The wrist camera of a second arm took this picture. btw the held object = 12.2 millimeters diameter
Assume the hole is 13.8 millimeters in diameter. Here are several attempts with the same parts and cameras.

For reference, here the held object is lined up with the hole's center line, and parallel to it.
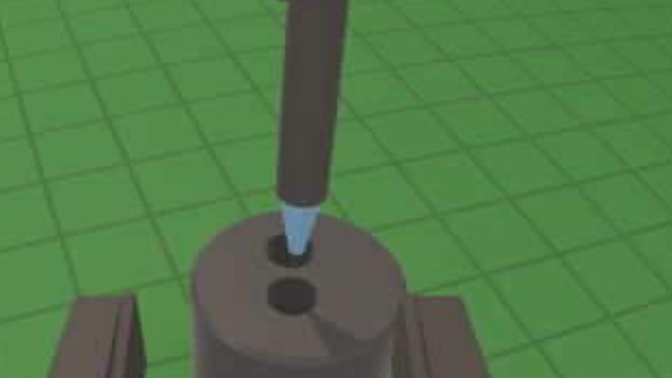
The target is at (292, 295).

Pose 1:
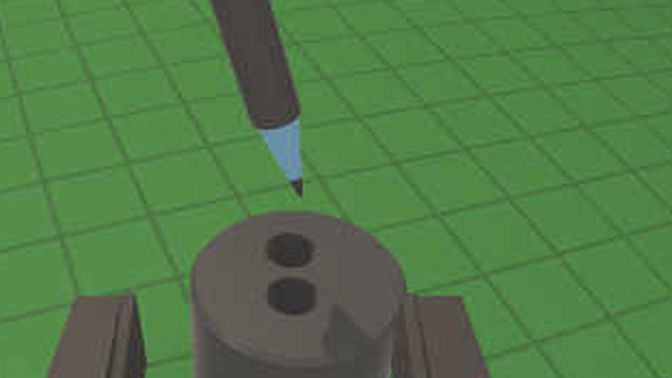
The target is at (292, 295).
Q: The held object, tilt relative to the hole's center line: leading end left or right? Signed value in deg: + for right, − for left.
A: +17.1

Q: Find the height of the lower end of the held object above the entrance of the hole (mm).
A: 24
